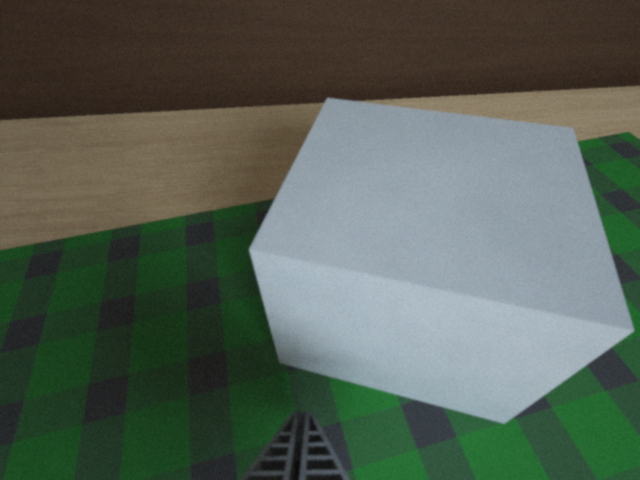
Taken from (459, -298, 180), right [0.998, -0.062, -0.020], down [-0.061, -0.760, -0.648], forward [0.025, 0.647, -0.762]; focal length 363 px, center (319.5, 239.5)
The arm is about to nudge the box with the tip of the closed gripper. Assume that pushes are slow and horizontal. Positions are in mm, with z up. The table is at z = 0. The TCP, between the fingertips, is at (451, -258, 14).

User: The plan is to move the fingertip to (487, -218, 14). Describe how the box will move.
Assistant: It slides along with almost no turn.

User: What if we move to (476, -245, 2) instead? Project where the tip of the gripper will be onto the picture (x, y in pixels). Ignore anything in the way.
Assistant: (357, 398)

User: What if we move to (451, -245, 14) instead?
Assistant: (302, 395)

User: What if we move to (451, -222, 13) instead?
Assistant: (300, 345)

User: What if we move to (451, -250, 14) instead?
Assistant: (302, 407)

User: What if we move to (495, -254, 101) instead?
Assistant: (463, 304)

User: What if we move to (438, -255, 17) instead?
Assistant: (272, 419)
